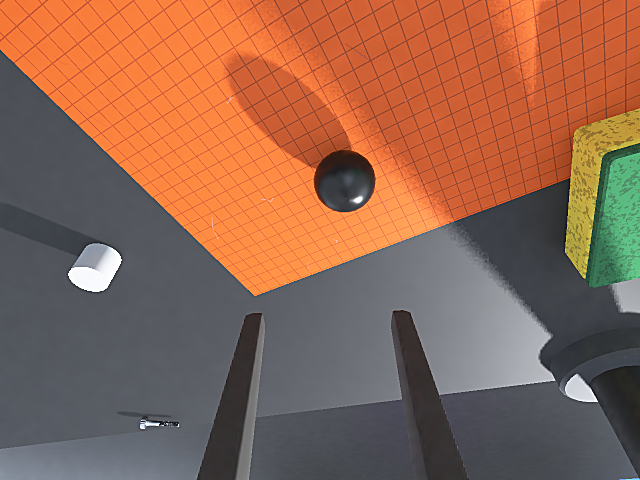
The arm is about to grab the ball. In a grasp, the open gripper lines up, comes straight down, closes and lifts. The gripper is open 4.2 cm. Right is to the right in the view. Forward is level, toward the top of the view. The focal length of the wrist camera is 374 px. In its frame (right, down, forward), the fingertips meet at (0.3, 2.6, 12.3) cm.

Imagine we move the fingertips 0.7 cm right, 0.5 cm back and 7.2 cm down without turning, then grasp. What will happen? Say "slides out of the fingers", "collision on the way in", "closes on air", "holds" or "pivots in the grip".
slides out of the fingers
